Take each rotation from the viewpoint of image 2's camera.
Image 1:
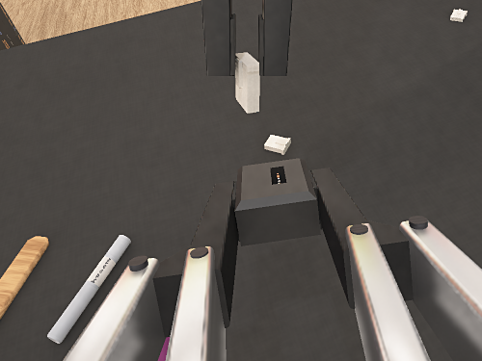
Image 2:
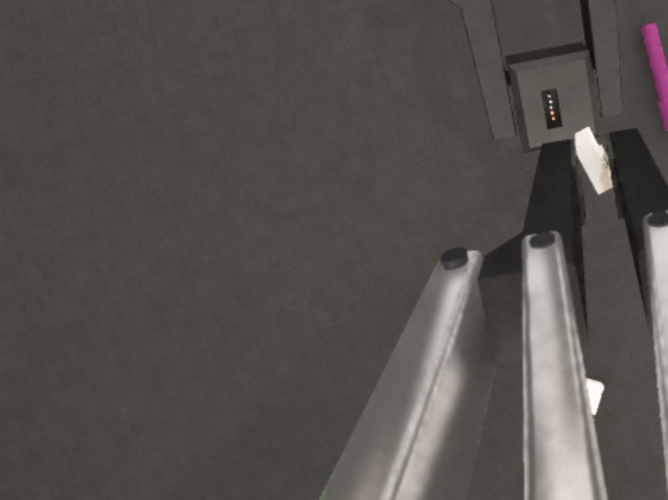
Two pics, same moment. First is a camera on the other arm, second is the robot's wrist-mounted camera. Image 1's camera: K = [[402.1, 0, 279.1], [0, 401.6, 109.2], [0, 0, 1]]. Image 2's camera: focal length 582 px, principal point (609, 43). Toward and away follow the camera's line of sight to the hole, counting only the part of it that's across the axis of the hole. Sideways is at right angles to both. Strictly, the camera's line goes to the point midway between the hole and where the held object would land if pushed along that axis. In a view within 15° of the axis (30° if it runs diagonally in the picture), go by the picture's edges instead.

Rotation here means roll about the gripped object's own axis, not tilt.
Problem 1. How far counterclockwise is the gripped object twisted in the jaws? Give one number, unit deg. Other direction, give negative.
18
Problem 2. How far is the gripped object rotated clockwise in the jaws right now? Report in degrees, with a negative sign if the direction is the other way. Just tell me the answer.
-18
